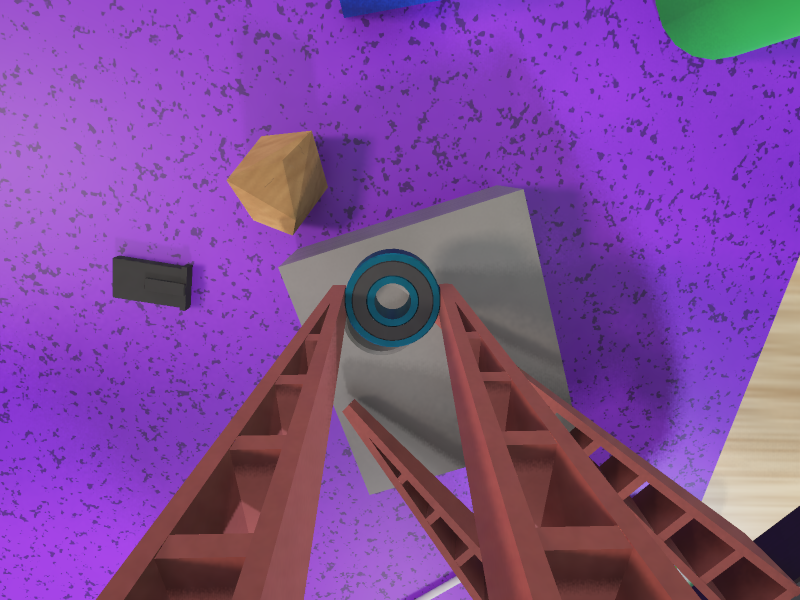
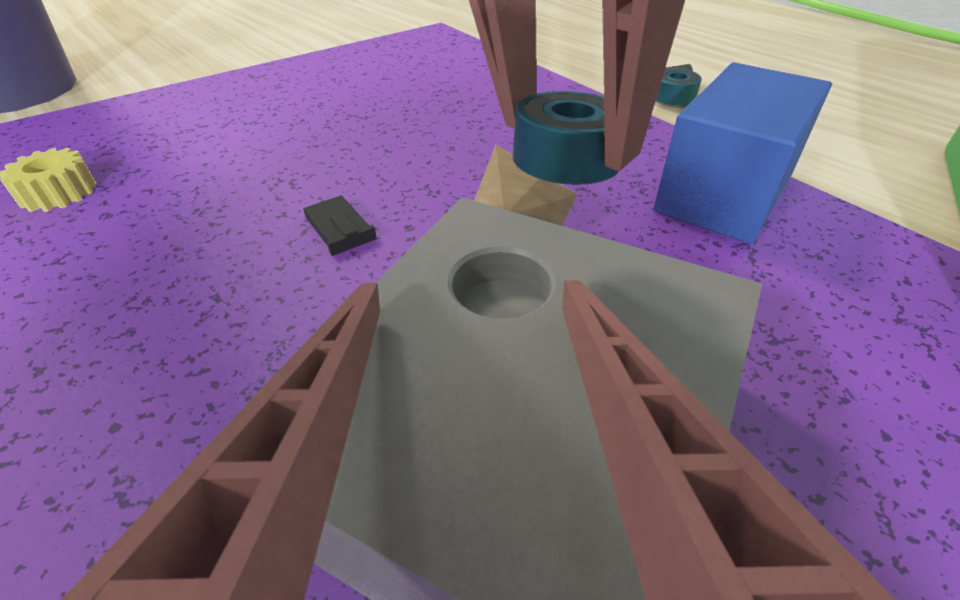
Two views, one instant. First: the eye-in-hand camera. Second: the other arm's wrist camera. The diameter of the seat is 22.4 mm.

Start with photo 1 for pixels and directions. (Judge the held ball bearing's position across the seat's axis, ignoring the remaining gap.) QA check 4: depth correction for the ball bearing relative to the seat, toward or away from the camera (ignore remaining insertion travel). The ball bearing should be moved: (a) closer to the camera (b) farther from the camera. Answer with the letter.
b

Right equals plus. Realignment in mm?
-3 mm

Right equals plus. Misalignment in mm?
3 mm

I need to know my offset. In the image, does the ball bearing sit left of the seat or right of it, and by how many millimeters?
Right of it, 3 mm

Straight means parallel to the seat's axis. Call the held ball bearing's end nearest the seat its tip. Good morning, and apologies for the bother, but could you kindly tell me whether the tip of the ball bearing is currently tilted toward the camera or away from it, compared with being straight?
Away

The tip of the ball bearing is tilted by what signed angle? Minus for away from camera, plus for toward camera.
-4°

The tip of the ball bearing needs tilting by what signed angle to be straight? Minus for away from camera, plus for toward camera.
+4°
